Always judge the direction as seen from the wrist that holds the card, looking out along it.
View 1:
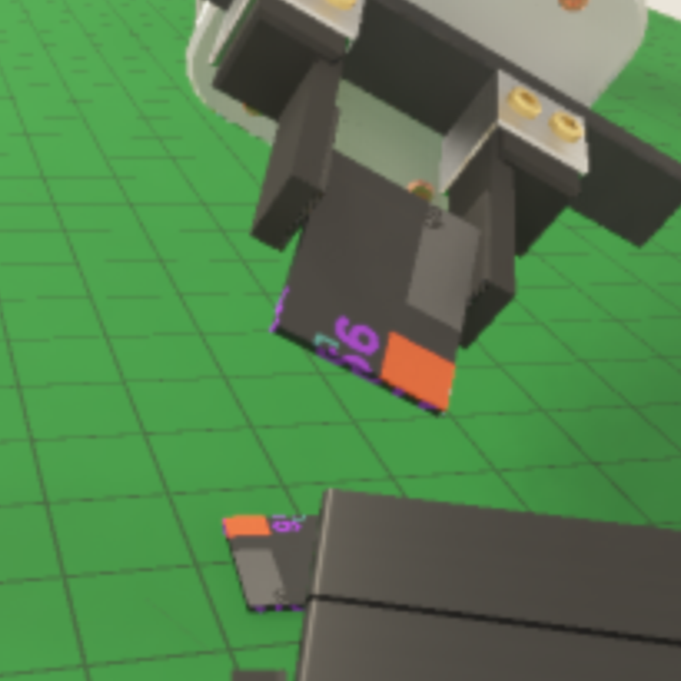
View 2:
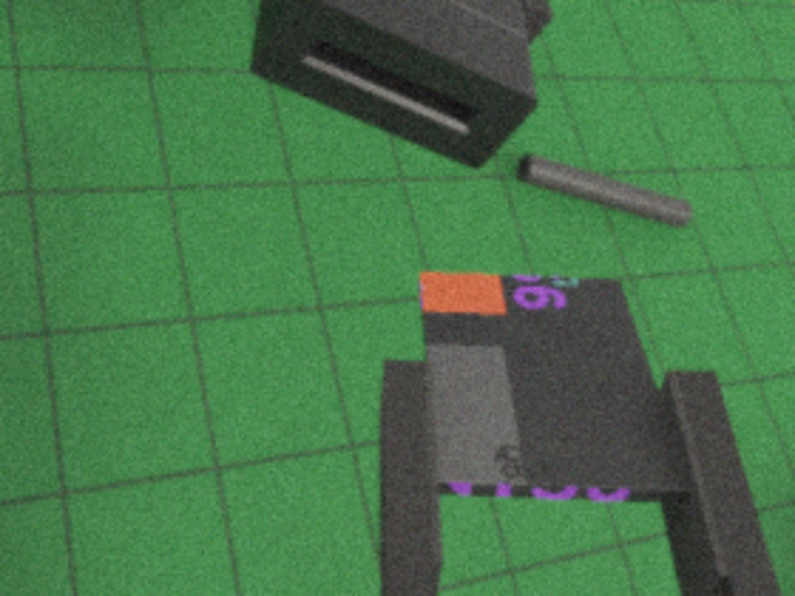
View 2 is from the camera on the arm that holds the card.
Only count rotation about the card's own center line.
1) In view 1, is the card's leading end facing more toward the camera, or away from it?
Toward
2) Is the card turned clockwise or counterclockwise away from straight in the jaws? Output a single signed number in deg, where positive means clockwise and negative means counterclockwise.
0
